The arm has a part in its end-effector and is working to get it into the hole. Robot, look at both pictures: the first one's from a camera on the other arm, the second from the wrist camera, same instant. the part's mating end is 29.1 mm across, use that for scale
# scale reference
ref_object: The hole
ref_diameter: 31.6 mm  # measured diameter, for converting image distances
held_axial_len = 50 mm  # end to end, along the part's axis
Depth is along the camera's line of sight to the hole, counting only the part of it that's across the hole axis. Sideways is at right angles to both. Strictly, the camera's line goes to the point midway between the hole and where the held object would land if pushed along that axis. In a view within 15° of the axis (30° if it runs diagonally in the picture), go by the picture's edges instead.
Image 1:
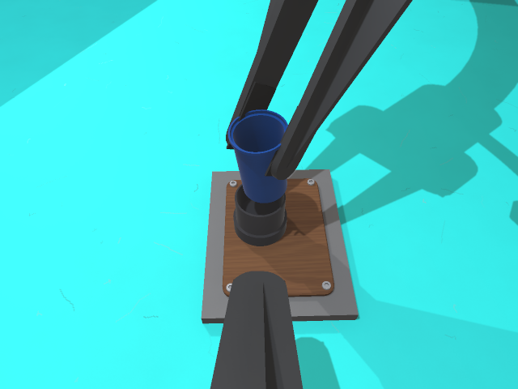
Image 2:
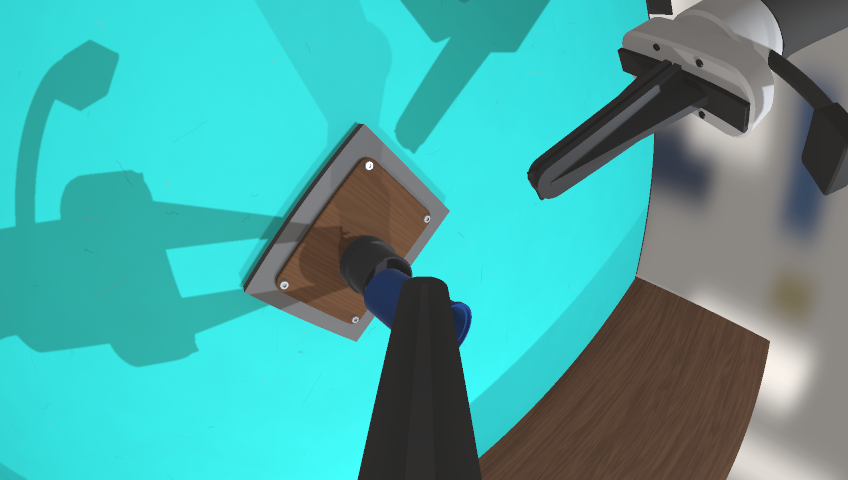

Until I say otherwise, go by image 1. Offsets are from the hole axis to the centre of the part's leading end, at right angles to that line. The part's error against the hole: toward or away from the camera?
Away
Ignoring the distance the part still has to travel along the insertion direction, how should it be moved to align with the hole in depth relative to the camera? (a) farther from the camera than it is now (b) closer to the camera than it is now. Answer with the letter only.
b
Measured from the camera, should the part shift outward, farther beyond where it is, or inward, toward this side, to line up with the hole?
Inward
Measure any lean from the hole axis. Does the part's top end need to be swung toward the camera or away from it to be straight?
The top end needs to be swung away from the camera.
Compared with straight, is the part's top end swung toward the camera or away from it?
The top end is swung toward the camera.
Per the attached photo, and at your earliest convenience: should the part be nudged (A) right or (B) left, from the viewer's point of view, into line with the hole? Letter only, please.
B
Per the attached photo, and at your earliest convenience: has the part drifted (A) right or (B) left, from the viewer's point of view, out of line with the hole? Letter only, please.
A
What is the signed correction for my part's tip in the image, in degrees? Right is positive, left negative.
-5°
